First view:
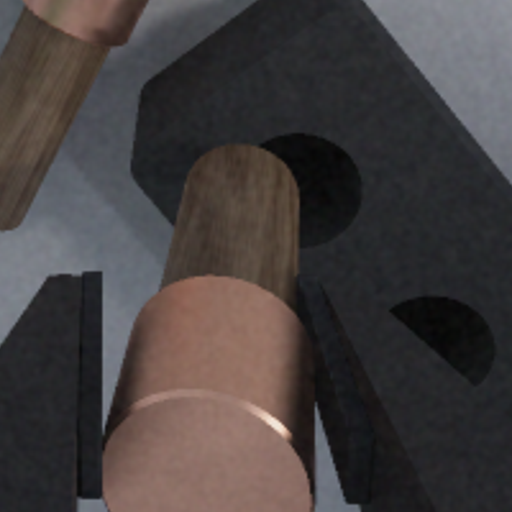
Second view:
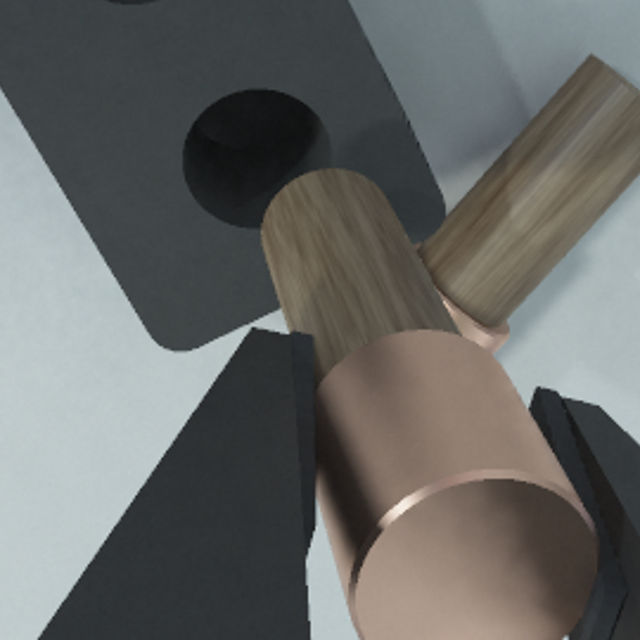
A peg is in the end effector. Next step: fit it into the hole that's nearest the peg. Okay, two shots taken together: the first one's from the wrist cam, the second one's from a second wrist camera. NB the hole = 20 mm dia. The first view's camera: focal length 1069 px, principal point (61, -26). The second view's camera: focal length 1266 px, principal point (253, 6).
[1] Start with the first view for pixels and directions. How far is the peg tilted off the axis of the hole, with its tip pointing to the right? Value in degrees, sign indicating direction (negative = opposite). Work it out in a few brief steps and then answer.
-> Tip at (241, 196)
50 mm back along its center line: (213, 409)
If it were straight, that would be at (259, 413)
The difference has a component of 45.3 px to the left
At about 9.52 px/mm, that's 45.3 / 9.52 = 4.8 mm
Its back end leans asin(4.8 / 50) = 6° that way, so its tip points to the right
So: 6
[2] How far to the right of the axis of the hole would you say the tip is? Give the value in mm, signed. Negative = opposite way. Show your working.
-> Tip at (241, 196), hole at (298, 191)
Gap along the axis ≈ 9.8 mm
Pushed straight in, it lands at (238, 168)
Its miss has a component of 55.4 px to the left
Scale that way ≈ 6.39 px/mm
Offset = 55.4 / 6.39 = 8.7 mm
So: -8.7
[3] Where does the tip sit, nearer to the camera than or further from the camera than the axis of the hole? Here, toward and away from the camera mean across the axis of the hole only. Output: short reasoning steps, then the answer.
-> The first view: tip at (241, 196), hole at (298, 191)
The second view: tip at (327, 230), hole at (257, 159)
Let g be the gap along the axis, d the offset away from the first view's camera, and s the offset to the right in the first view
s ≈ -8.7 mm
In the first view it looks -0.6 mm out along the axis: 0.45 g + 0.89 d + 0.05 s = -0.6
In the second view it looks 9.8 mm out along the axis: 0.39 g - 0.91 d - 0.16 s = 9.8
Solving: g = 9.7 mm, d = -5.1 mm
So: Nearer
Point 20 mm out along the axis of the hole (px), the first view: (310, 256)
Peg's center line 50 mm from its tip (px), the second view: (437, 489)
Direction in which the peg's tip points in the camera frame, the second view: [-0.14, -0.29, 0.95]
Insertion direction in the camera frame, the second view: [-0.05, -0.28, 0.96]
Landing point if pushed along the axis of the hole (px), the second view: (320, 197)
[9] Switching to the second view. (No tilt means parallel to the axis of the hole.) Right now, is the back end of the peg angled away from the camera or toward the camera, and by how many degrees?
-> Away from the camera, 2 degrees
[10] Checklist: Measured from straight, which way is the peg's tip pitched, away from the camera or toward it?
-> The tip is pitched 2° toward the camera.
